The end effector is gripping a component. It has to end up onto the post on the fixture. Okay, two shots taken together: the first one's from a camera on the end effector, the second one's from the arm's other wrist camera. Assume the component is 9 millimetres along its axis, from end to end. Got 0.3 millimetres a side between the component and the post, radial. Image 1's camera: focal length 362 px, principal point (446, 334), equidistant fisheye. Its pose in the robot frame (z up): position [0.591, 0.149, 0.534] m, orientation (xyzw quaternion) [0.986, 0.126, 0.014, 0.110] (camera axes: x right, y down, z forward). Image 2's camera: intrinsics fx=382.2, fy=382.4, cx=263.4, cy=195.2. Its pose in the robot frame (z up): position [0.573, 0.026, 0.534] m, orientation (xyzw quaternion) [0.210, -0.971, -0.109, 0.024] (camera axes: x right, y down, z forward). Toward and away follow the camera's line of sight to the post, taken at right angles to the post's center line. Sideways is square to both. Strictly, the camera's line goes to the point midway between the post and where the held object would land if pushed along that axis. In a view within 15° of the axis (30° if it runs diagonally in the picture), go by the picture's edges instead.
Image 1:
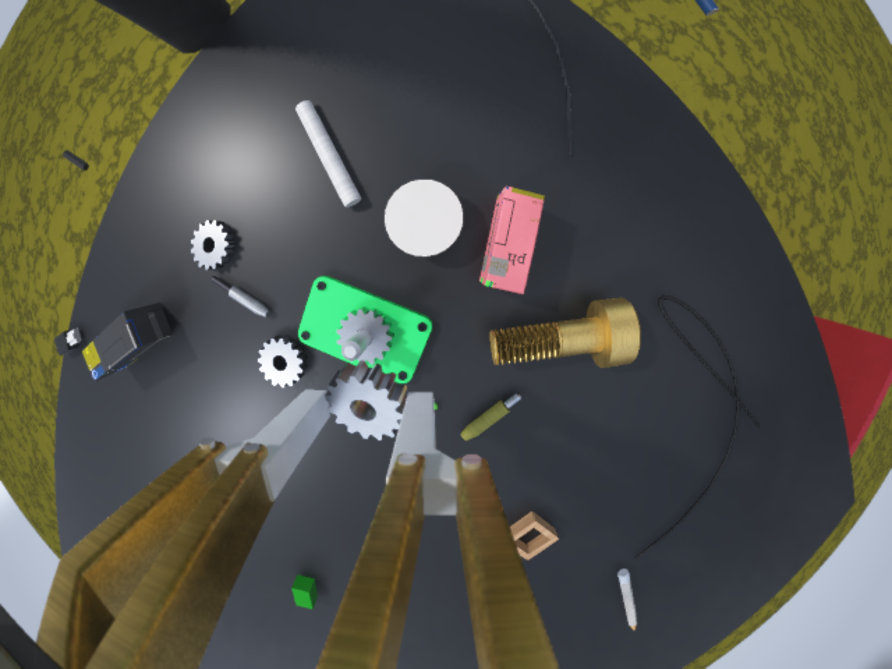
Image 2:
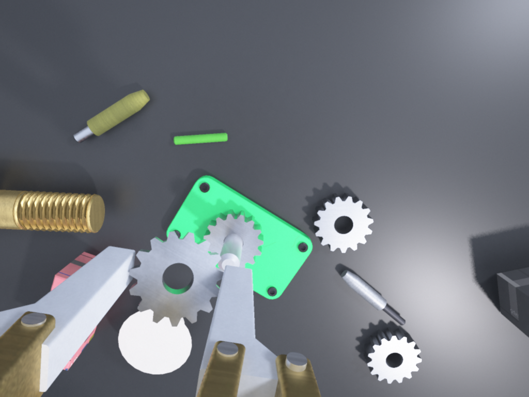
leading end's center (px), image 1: (371, 394)
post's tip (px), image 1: (349, 352)
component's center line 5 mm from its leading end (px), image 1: (367, 402)
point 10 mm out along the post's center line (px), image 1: (344, 358)
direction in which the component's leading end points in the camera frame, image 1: [0.18, -0.51, 0.84]
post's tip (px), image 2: (228, 265)
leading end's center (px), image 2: (177, 274)
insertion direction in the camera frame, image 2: [0.00, -0.22, 0.97]
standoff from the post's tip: 33 mm
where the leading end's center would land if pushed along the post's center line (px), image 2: (194, 243)
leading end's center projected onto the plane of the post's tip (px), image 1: (385, 367)
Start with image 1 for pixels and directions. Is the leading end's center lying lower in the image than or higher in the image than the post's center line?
lower
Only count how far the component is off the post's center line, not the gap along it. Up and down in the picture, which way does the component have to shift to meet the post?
Up
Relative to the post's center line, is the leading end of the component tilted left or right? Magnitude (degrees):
10° right
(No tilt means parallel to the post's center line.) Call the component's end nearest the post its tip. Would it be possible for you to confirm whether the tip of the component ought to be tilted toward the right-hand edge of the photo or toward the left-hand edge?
It ought to be tilted toward the left-hand edge.
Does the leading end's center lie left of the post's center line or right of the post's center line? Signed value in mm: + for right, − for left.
16
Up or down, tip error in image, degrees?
Up 18°
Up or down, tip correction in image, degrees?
Down 18°
